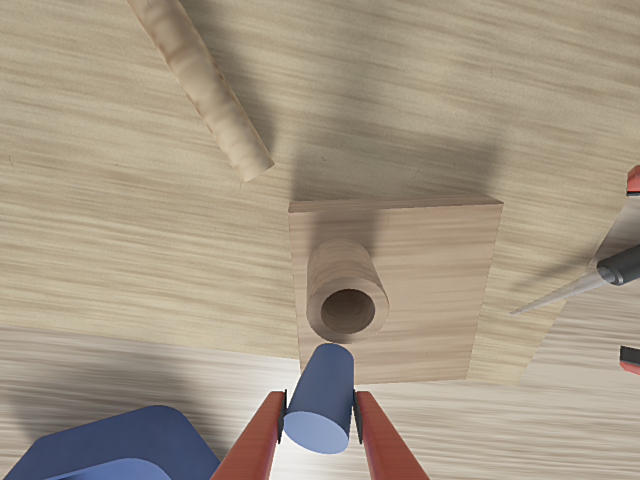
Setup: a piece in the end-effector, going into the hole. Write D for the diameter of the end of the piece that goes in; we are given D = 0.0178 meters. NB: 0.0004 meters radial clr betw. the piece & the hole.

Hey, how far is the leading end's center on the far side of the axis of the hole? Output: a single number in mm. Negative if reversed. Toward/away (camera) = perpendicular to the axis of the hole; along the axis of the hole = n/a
15

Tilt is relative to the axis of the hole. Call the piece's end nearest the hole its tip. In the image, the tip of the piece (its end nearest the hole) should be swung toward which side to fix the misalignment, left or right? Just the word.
left

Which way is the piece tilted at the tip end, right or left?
Right

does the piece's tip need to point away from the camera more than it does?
yes
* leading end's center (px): (333, 357)
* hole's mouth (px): (348, 312)
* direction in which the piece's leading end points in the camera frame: [0.25, -0.47, 0.85]
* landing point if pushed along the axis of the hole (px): (332, 349)
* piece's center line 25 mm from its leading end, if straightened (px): (340, 428)
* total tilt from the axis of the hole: 17 degrees
